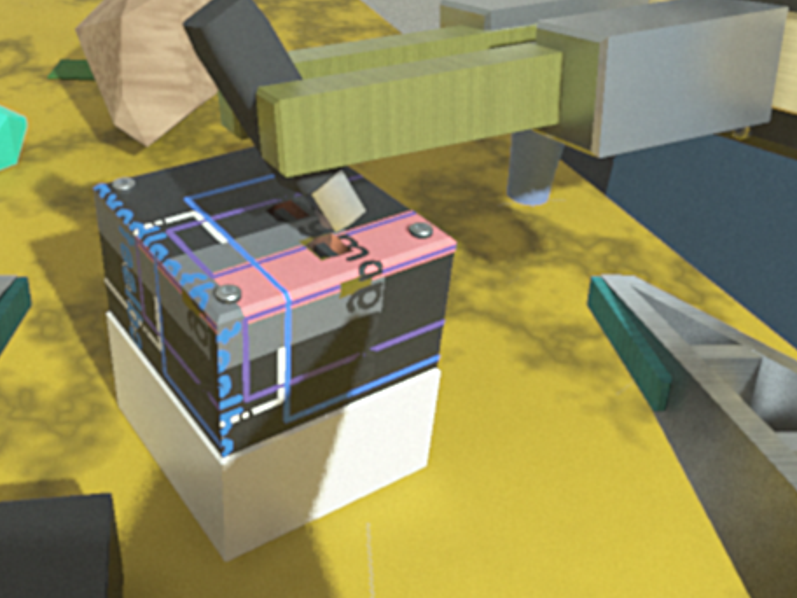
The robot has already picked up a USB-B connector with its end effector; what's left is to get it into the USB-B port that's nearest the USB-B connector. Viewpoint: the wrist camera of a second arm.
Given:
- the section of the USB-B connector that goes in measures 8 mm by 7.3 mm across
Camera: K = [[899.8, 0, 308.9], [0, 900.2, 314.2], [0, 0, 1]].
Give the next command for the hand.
Tilt the USB-B connector's back end 30° right and 3° away from the camera, pivoting on its bottom. Shift the USB-B connector 3 mm left and 1 mm away from the camera. Then guide it straight in.

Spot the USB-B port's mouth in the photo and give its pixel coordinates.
[328, 247]

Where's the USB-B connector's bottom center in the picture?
[342, 218]

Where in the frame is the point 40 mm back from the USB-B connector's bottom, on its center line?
[241, 53]

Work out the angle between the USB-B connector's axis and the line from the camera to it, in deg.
62°

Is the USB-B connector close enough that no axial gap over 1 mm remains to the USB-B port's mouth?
no

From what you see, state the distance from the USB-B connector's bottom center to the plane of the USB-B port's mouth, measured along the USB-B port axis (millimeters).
8 mm

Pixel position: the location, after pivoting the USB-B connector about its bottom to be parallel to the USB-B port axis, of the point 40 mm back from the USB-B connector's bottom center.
[354, 25]

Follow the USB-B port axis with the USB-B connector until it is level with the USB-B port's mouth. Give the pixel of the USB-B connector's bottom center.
[341, 249]
